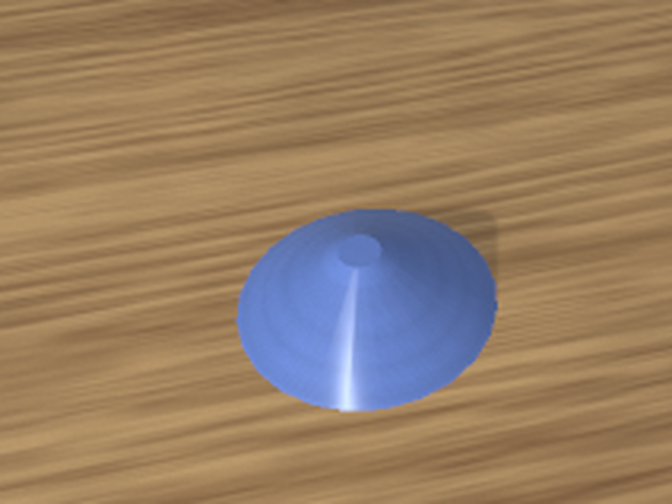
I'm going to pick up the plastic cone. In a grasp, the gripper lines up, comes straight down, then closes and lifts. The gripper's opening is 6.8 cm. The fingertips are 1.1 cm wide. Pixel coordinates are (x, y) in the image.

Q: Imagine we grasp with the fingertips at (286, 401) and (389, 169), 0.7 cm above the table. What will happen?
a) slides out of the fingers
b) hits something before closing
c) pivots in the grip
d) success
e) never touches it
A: a
